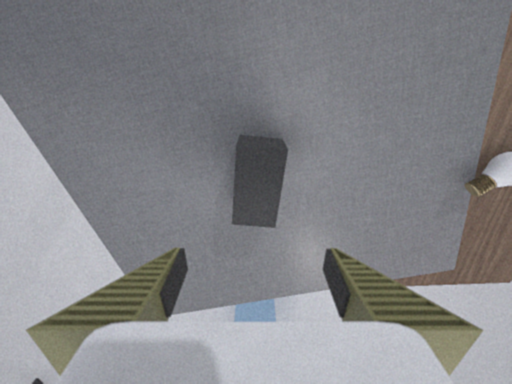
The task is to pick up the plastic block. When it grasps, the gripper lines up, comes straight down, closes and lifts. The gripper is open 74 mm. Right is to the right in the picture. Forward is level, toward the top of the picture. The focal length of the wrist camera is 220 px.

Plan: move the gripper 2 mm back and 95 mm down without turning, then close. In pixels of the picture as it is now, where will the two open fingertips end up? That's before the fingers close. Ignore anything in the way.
[216, 187] and [295, 187]

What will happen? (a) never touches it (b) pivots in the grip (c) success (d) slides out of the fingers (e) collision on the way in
c

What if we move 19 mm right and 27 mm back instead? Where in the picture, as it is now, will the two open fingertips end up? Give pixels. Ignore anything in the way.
[224, 292] and [349, 292]

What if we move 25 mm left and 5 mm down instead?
[145, 252] and [277, 252]

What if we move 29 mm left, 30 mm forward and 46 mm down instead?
[156, 175] and [267, 175]

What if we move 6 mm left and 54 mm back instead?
[189, 322] and [303, 322]

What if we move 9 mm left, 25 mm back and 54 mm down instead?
[198, 234] and [289, 234]

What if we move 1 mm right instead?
[188, 258] and [325, 258]

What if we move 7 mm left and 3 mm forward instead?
[172, 254] and [311, 254]

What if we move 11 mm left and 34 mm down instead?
[185, 223] and [294, 223]
